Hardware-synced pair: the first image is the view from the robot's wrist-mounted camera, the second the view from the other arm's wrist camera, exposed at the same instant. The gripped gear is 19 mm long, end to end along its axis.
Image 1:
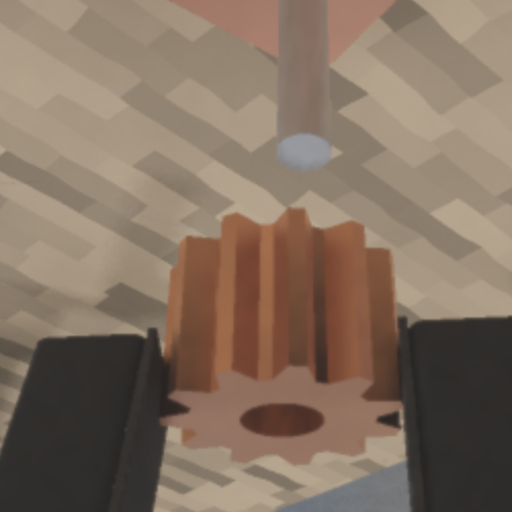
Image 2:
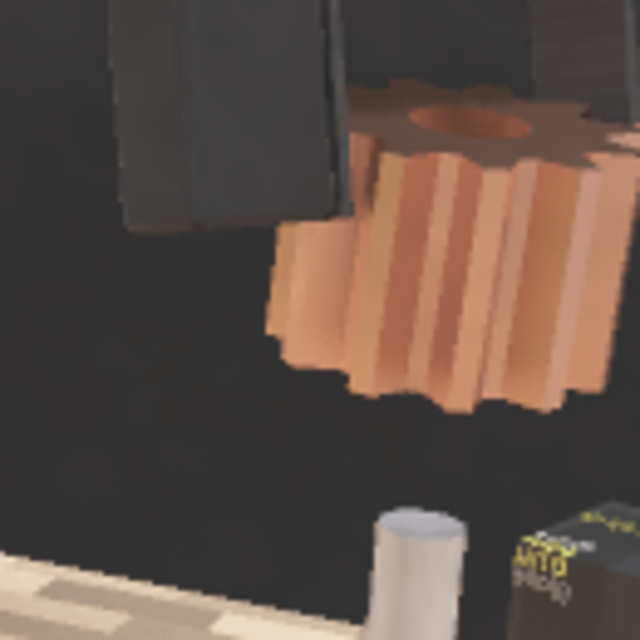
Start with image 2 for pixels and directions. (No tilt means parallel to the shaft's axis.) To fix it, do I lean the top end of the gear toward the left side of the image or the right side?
Left side
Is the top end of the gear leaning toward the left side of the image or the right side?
Right side
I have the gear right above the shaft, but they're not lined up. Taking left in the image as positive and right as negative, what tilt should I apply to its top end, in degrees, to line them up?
2°
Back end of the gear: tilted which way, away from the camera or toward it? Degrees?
Toward the camera, 3°
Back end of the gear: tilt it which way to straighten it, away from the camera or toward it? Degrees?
Away from the camera, 3°
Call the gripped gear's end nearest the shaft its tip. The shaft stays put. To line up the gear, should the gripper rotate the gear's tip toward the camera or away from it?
Rotate the tip 3° toward the camera.
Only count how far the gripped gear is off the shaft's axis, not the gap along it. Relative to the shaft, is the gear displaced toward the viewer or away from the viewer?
Toward the viewer
